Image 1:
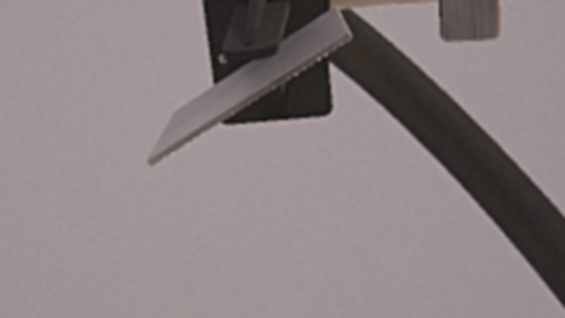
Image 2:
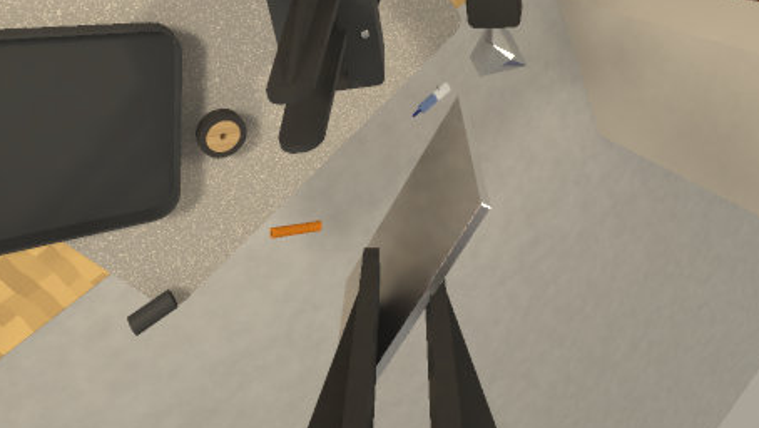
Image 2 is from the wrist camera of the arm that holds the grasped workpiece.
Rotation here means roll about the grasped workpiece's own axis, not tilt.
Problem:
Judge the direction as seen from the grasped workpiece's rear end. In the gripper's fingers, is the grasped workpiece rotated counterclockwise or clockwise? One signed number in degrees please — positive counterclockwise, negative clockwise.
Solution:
-28
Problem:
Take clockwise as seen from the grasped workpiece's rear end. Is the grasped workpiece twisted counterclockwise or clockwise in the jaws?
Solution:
Clockwise
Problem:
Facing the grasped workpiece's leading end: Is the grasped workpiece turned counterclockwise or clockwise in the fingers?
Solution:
Counterclockwise
